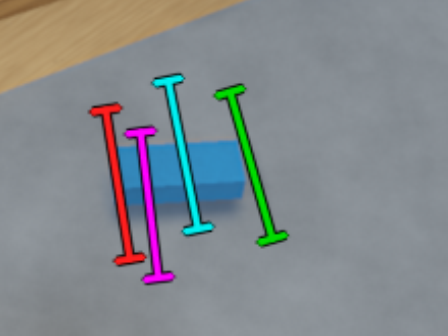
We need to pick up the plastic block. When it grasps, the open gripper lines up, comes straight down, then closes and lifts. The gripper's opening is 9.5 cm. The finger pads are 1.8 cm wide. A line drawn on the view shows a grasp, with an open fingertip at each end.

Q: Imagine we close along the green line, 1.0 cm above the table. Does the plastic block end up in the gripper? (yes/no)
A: yes
